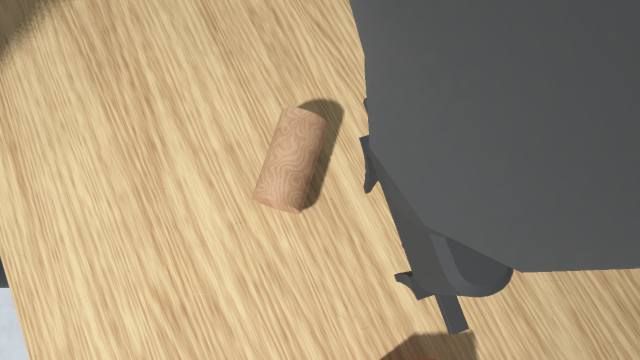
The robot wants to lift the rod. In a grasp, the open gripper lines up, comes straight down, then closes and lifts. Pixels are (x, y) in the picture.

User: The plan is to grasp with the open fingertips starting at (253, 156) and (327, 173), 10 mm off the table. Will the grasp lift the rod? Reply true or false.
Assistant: true
